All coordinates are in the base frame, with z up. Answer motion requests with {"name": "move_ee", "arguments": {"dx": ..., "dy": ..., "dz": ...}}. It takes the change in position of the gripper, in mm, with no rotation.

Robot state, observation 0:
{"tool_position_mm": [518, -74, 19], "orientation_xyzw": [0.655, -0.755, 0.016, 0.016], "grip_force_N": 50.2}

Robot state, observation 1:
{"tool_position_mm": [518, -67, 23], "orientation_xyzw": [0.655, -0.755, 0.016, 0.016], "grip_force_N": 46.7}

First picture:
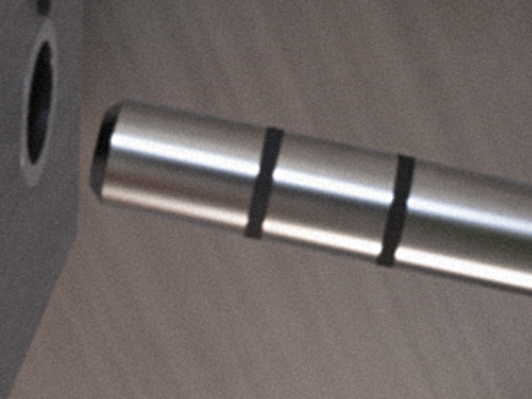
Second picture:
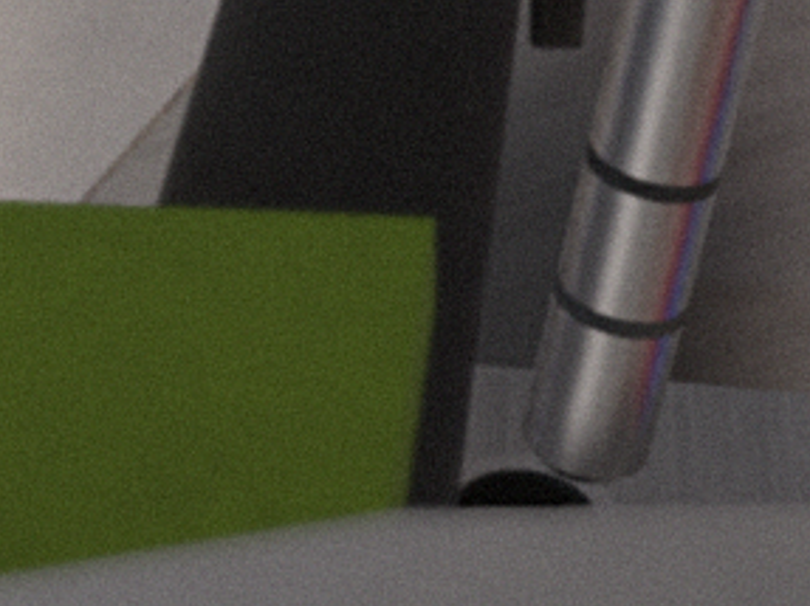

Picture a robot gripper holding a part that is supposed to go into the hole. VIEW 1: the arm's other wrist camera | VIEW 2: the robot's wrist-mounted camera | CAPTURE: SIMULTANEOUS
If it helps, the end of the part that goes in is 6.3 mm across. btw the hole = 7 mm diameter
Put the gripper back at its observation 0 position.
{"name": "move_ee", "arguments": {"dx": 0, "dy": -7, "dz": -4}}
